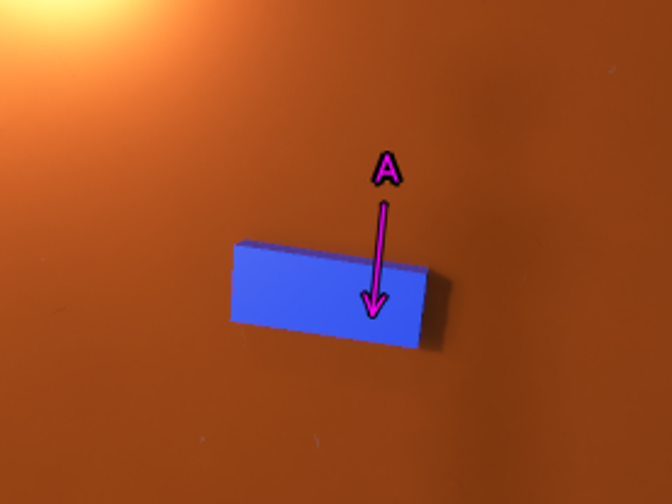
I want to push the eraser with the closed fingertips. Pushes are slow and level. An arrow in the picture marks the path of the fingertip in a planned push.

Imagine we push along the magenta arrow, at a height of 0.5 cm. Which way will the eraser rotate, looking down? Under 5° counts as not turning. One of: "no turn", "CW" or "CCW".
CW
